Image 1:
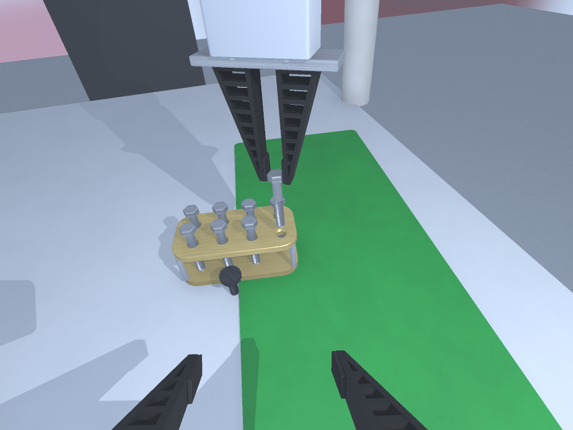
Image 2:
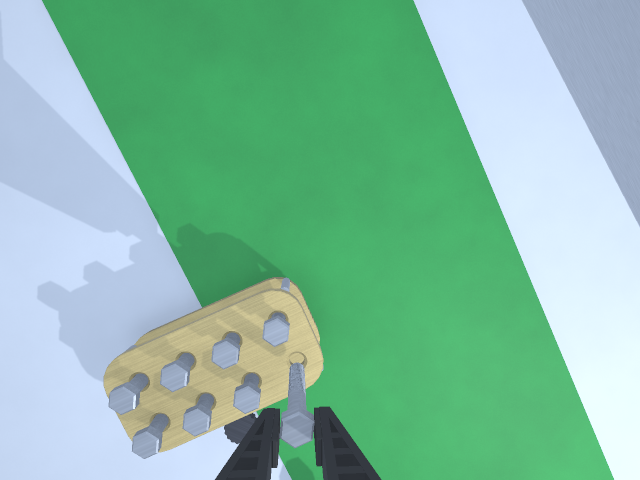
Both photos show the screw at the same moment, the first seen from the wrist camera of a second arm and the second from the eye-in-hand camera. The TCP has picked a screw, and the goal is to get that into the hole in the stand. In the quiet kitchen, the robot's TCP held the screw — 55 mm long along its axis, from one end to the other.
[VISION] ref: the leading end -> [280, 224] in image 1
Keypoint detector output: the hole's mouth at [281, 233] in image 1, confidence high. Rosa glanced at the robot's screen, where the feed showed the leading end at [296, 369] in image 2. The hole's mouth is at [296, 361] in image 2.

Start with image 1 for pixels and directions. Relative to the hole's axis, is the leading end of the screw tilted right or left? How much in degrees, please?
0°
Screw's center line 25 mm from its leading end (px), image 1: [278, 202]
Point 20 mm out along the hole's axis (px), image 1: [279, 216]
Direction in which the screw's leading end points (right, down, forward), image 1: [0.05, 0.76, 0.65]
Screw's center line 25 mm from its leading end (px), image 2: [296, 392]
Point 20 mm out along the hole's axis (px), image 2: [296, 377]
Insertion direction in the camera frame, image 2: [-0.06, -0.09, 0.99]
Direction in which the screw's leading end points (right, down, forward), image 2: [-0.06, -0.08, 0.99]
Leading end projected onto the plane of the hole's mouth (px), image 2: [297, 361]
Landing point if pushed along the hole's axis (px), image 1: [281, 233]
